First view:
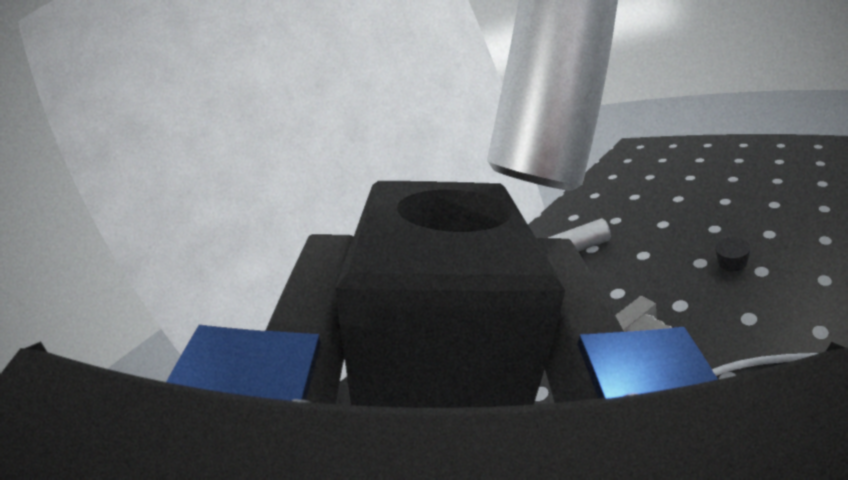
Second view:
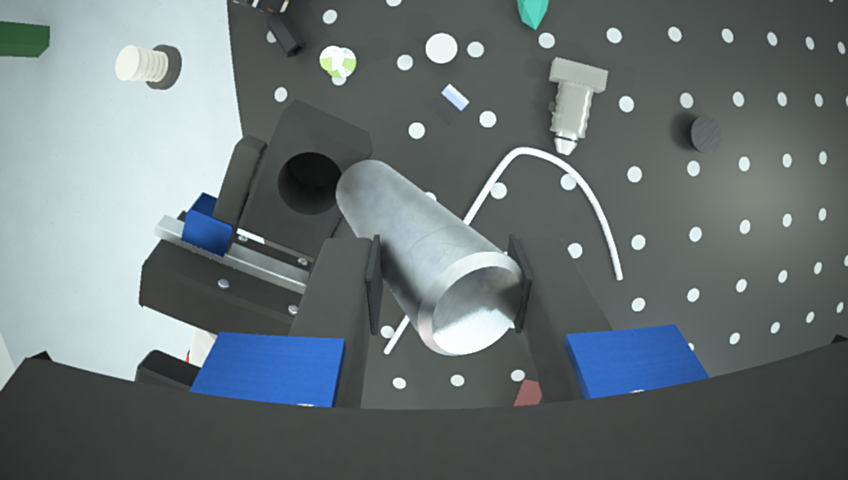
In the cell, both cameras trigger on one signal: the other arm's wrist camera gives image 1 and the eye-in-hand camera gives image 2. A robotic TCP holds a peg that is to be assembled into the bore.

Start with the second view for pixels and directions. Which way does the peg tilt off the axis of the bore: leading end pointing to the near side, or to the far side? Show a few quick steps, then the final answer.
Leading end at (367, 190)
50 mm back along its center line: (416, 244)
If it were straight, that would be at (376, 257)
The difference has a component of 12.8 px to the near side
At about 3.35 px/mm, that's 12.8 / 3.35 = 3.8 mm
Its rear end leans asin(3.8 / 50) = 4° that way, so its leading end points to the far side
Final answer: Far side

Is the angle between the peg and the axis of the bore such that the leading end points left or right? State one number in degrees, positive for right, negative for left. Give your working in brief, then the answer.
Leading end at (367, 190)
50 mm back along its center line: (416, 244)
If it were straight, that would be at (376, 257)
The difference has a component of 39.0 px right
At about 3.76 px/mm, that's 39.0 / 3.76 = 10.4 mm
Its rear end leans asin(10.4 / 50) = 12° that way, so its leading end points left
Final answer: -12

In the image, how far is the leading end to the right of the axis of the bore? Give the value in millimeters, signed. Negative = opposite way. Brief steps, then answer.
Leading end at (367, 190), bore at (310, 184)
Gap along the axis ≈ 4.9 mm
Pushed straight in, it lands at (366, 186)
Its miss has a component of 56.2 px right
Scale that way ≈ 2.59 px/mm
Offset = 56.2 / 2.59 = 21.7 mm
Final answer: 21.7

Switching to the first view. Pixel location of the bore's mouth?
(453, 207)

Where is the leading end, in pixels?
(532, 179)

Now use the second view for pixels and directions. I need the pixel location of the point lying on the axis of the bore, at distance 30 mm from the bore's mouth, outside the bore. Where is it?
(302, 216)

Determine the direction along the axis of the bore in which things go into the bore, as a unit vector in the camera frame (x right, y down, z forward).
[-0.18, -0.46, 0.87]

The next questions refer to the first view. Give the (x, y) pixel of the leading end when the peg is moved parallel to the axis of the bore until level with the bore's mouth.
(530, 197)

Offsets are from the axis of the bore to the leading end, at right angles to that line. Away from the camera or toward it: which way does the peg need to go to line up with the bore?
toward
